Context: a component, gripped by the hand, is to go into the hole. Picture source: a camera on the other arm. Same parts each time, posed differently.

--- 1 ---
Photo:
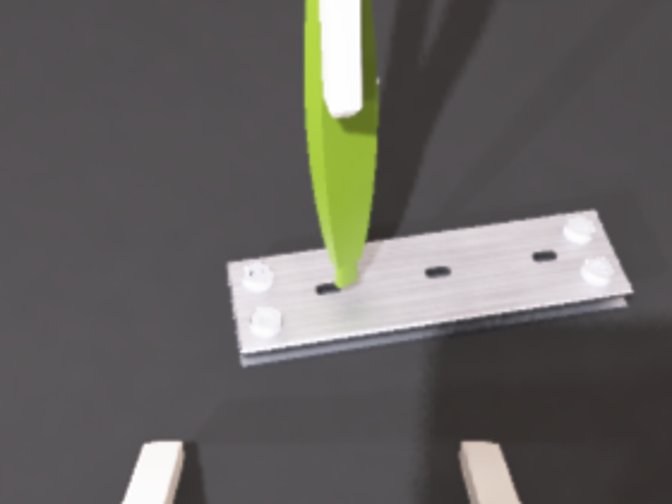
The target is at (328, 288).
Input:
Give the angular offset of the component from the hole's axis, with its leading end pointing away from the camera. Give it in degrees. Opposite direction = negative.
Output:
-16
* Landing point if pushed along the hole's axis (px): (346, 292)

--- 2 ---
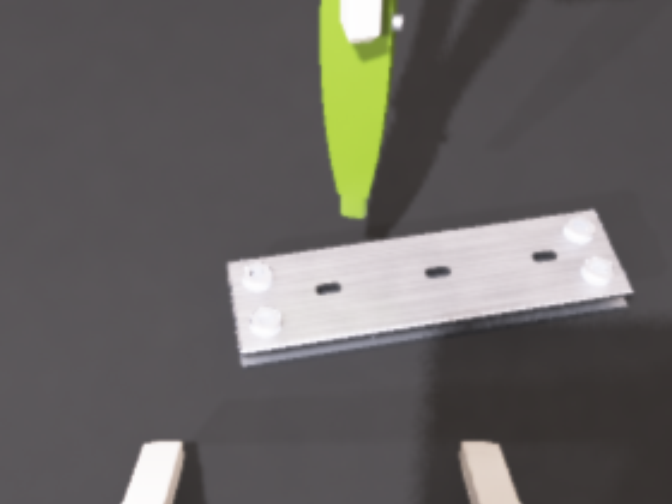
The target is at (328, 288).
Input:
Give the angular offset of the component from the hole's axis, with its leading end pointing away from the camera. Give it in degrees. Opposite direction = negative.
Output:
-10
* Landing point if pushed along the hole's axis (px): (351, 259)

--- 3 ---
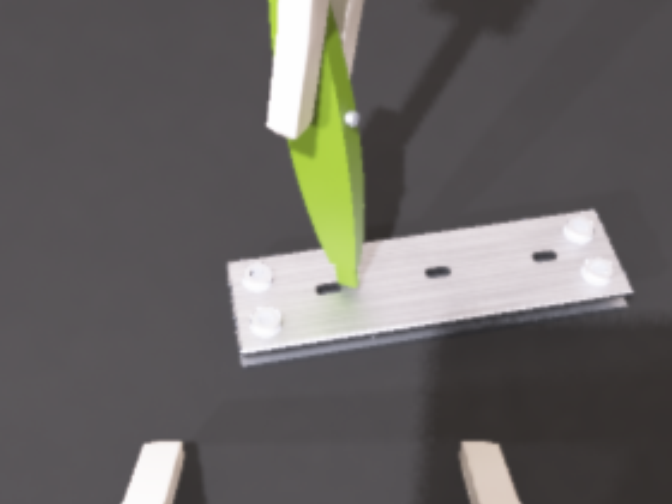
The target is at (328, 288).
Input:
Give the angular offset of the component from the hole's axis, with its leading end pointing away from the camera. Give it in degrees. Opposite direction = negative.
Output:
-9
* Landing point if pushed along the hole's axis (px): (348, 286)

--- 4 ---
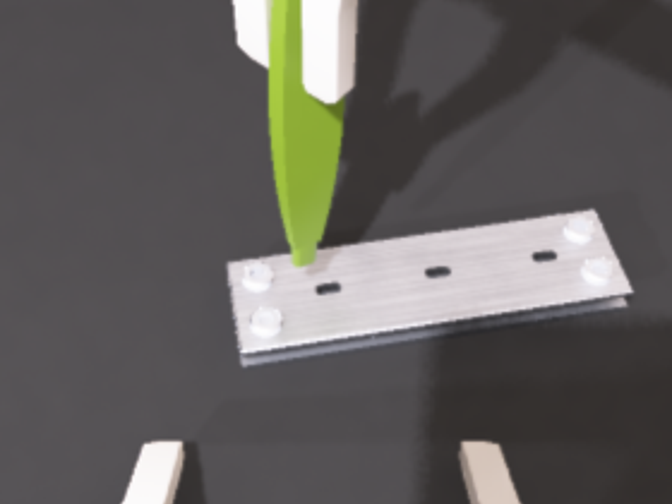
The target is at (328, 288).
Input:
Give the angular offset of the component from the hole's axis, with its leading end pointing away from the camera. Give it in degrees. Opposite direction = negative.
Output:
-10
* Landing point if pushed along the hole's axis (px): (304, 289)

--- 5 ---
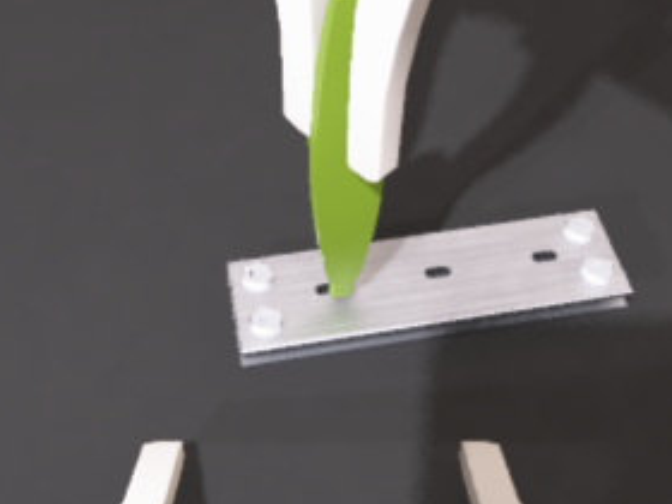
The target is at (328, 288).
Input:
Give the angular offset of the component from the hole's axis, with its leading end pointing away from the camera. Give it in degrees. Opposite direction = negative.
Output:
0
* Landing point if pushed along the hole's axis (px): (341, 298)

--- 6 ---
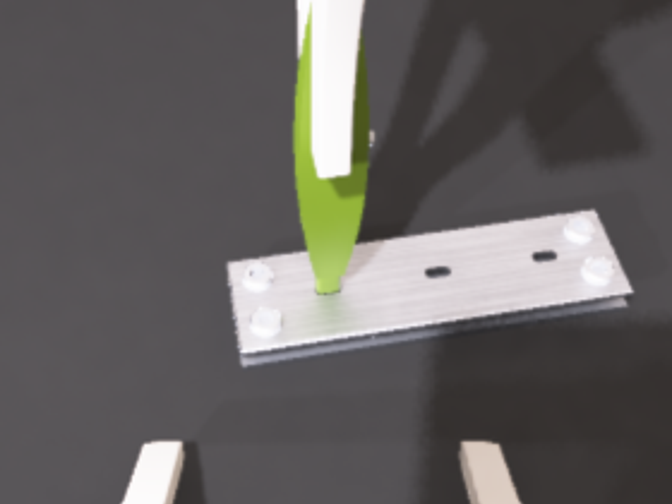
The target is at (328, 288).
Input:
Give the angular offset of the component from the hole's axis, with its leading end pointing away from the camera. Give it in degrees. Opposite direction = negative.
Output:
0
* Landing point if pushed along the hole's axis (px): (328, 288)

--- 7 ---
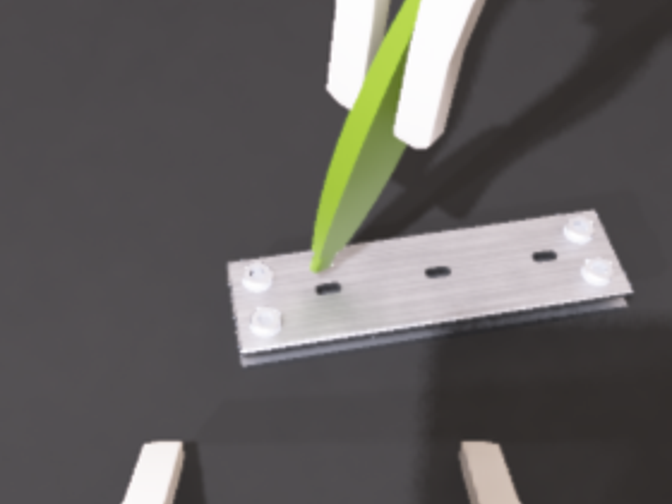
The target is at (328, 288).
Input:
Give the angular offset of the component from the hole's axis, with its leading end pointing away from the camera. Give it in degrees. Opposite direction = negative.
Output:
-2
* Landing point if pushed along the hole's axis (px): (319, 278)

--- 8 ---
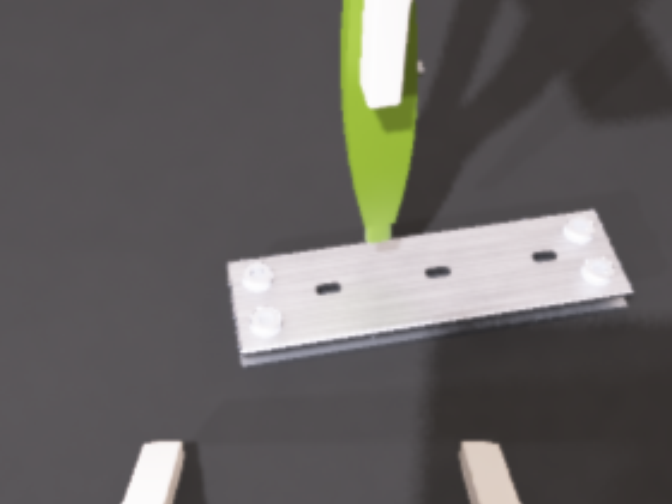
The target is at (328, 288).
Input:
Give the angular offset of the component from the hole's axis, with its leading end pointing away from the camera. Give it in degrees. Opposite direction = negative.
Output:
-1
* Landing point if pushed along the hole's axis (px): (375, 267)
